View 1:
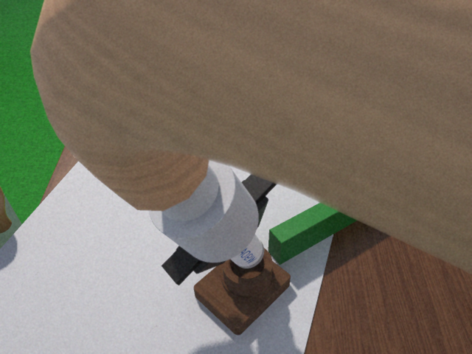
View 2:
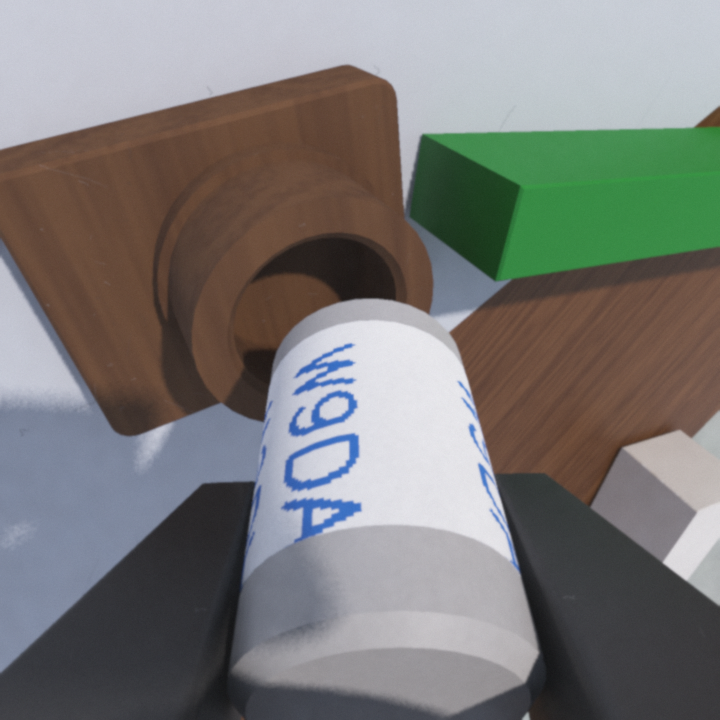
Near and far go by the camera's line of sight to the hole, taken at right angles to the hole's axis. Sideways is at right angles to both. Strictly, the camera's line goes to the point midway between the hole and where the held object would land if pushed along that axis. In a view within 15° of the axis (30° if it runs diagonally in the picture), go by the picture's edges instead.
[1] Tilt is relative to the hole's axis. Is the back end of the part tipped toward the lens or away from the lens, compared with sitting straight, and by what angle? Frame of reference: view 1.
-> Toward the lens, 16°
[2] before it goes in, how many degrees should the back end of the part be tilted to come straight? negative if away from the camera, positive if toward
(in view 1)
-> -16°
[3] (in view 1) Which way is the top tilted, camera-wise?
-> Toward the camera.
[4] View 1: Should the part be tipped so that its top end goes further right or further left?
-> right
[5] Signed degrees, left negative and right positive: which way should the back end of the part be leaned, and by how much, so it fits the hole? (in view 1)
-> +18°
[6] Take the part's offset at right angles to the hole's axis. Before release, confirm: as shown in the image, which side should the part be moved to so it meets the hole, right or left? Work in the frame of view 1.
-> Left
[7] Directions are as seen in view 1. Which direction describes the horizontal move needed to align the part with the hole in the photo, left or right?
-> Left
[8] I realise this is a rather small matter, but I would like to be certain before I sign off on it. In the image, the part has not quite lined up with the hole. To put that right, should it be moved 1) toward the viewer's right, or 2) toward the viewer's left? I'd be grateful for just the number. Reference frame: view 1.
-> 2
